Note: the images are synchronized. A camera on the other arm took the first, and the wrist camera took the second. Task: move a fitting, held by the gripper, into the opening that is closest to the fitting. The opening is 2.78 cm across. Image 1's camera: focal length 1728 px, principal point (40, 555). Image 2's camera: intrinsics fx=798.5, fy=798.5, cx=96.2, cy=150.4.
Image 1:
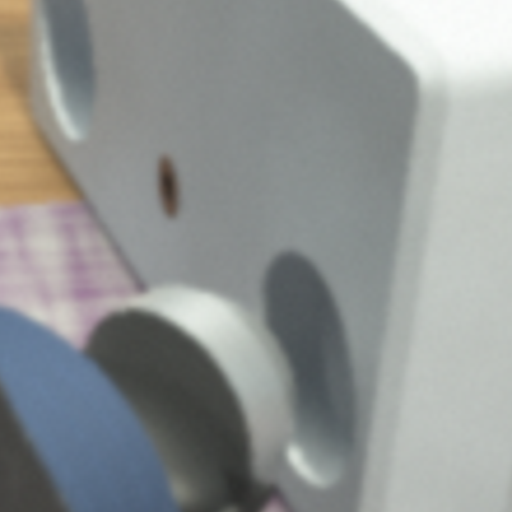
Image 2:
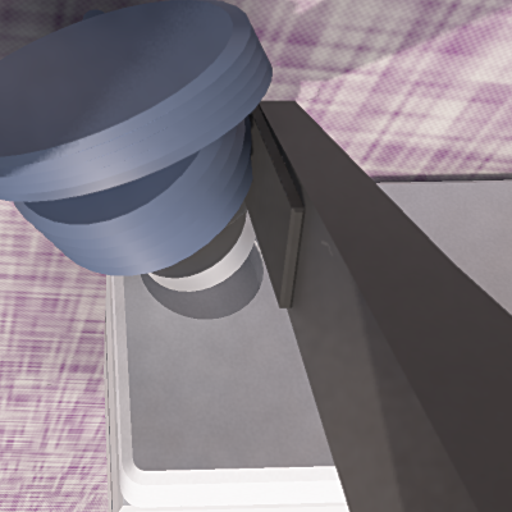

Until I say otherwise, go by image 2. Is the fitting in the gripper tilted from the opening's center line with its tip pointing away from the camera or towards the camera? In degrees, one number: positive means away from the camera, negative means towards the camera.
8
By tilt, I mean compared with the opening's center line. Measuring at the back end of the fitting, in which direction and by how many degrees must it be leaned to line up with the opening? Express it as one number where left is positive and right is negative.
-26°
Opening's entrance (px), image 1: (303, 369)
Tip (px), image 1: (230, 376)
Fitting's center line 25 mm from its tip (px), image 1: (76, 469)
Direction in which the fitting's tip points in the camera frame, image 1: [0.72, -0.45, 0.53]
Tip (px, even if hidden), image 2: (204, 244)
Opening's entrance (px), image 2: (200, 262)
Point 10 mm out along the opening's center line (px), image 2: (205, 238)
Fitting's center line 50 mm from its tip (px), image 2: (96, 108)
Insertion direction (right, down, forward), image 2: [0.00, 0.62, 0.79]
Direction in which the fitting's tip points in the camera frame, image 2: [0.46, 0.53, 0.71]
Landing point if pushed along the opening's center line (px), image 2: (200, 266)
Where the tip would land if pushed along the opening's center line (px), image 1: (305, 362)
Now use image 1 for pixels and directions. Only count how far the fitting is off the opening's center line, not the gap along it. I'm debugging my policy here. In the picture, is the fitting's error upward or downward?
Upward
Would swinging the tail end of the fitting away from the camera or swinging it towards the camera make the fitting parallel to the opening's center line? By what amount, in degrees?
Away, 22°
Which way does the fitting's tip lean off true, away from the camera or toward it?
Away
